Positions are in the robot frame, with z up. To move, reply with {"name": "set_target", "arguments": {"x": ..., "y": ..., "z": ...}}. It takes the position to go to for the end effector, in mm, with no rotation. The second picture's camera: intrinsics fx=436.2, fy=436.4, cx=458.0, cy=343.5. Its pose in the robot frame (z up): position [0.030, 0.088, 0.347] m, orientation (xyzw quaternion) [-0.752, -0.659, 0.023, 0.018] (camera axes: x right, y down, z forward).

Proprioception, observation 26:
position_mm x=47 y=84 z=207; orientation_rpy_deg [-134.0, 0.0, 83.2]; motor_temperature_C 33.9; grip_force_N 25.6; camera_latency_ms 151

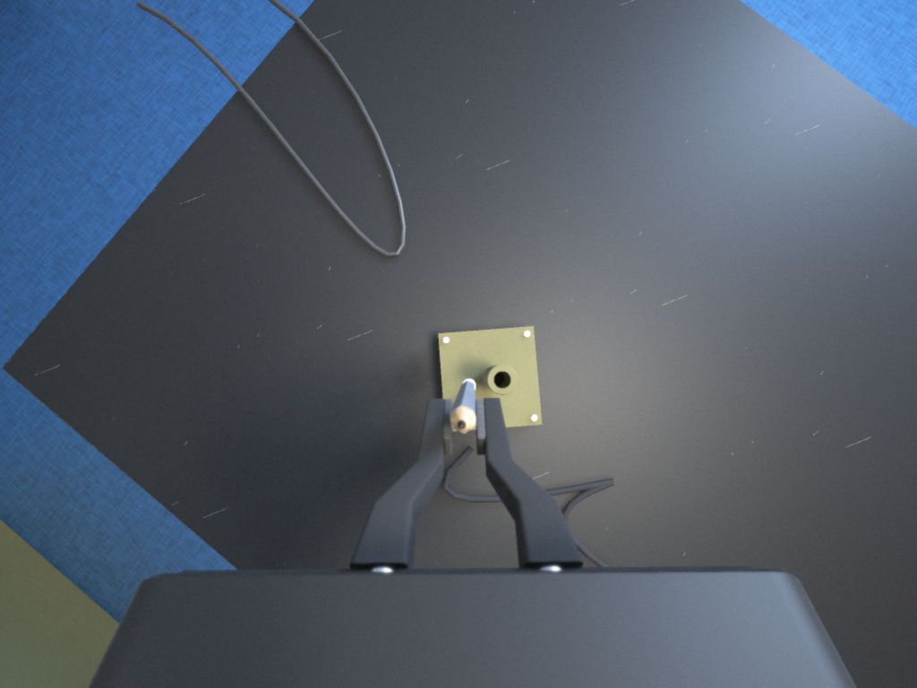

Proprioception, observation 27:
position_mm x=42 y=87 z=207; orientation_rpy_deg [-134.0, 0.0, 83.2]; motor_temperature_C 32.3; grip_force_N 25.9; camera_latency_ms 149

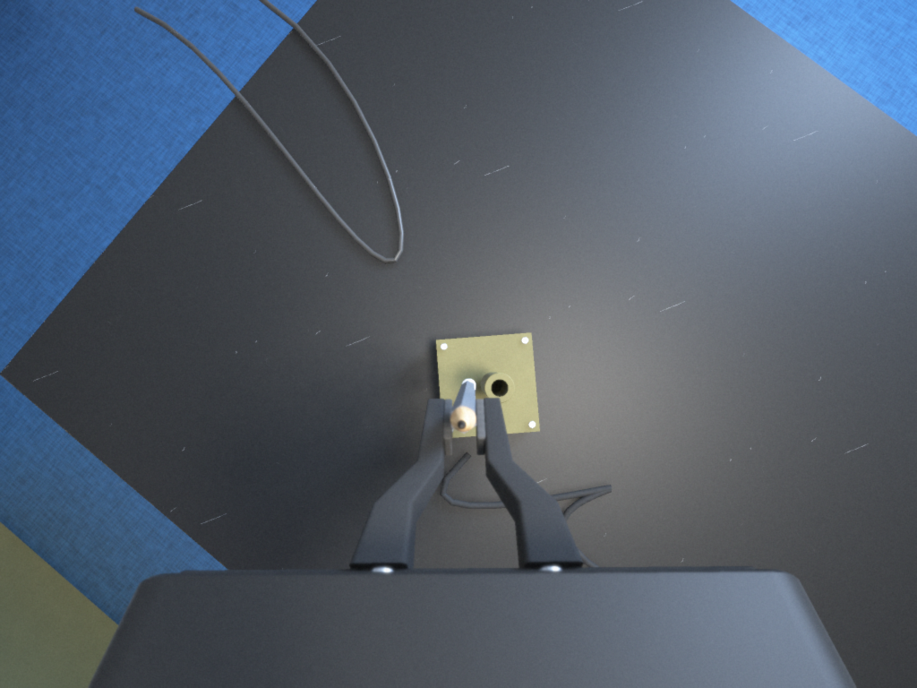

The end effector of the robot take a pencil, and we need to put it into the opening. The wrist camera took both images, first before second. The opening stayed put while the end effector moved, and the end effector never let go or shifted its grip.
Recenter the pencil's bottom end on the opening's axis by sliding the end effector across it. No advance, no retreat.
{"name": "set_target", "arguments": {"x": 46, "y": 105, "z": 207}}
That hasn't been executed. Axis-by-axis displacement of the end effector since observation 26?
x=-5 y=3 z=0
